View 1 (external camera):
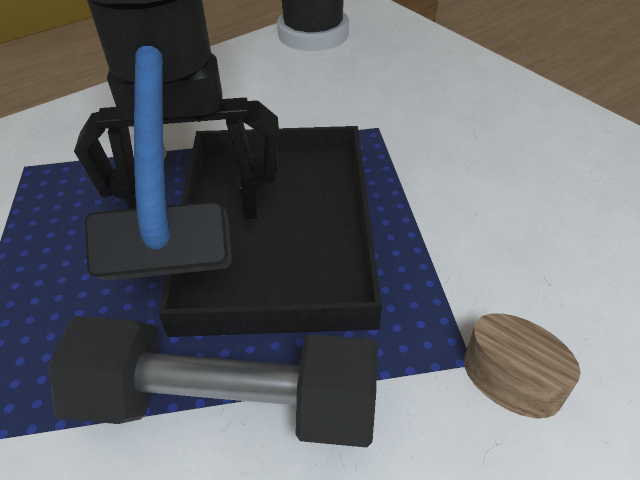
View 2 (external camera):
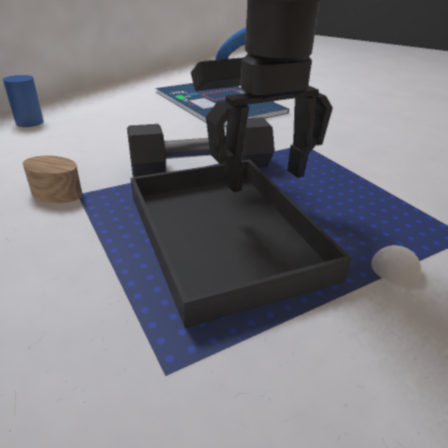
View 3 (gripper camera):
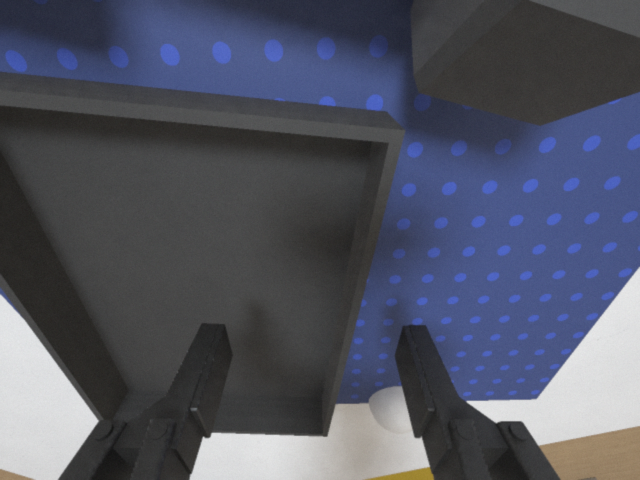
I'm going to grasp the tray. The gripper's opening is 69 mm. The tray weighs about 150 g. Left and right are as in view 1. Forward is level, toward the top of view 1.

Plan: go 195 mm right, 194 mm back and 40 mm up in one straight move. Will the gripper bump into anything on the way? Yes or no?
No
